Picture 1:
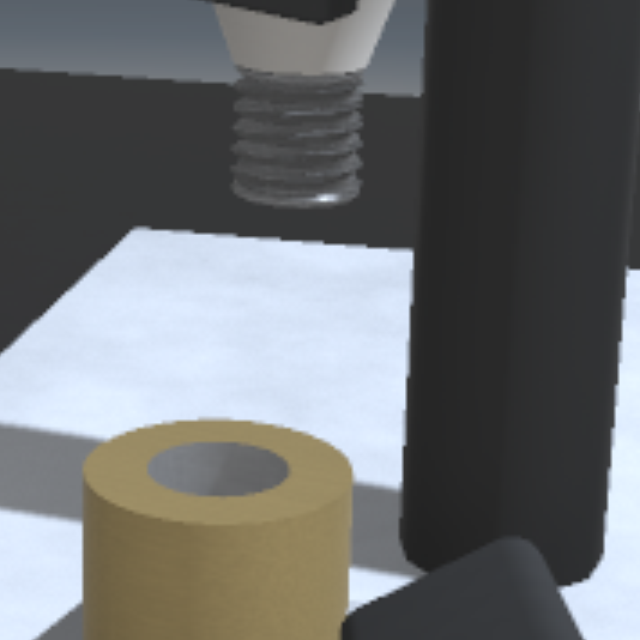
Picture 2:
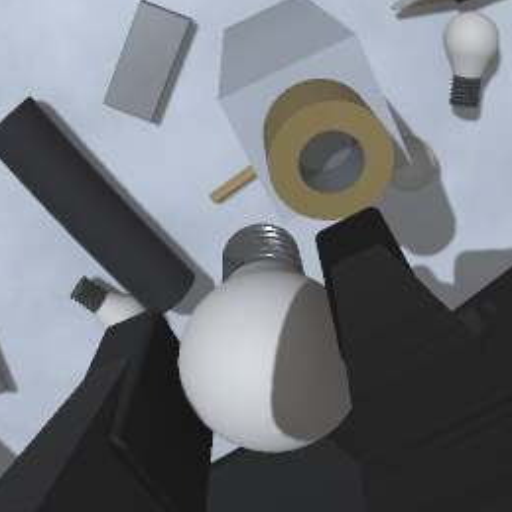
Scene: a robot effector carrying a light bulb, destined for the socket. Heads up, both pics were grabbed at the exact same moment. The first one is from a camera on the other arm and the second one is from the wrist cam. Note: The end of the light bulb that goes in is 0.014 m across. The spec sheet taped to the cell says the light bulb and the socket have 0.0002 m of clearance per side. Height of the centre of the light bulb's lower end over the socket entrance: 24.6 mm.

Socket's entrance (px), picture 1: (218, 468)
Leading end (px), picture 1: (295, 192)
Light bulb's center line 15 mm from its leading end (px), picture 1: (300, 52)
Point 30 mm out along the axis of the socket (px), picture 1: (225, 179)
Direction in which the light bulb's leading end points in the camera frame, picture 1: [-0.03, 0.96, 0.26]
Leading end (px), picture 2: (261, 256)
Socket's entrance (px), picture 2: (331, 162)
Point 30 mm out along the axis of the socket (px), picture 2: (359, 224)
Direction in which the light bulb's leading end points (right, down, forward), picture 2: [-0.07, -0.28, 0.96]
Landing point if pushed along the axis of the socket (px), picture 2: (255, 200)
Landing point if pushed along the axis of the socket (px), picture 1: (288, 410)

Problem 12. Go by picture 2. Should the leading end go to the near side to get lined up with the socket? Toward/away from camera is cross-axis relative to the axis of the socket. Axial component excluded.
Yes

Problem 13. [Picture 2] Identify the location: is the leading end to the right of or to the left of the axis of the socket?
Left

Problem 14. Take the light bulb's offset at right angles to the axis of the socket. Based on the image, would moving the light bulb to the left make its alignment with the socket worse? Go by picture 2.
Yes
